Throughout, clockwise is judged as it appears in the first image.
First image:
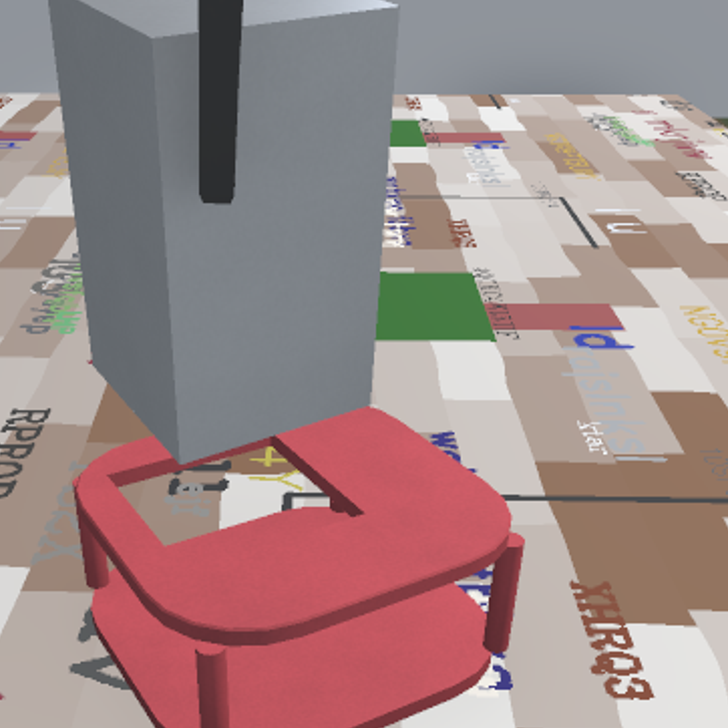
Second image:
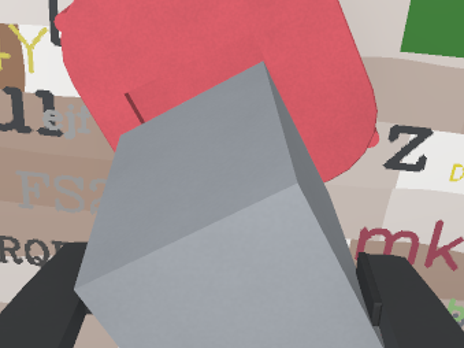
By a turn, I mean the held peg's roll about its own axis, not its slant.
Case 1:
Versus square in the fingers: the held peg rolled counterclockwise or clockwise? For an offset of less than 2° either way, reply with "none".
Counterclockwise
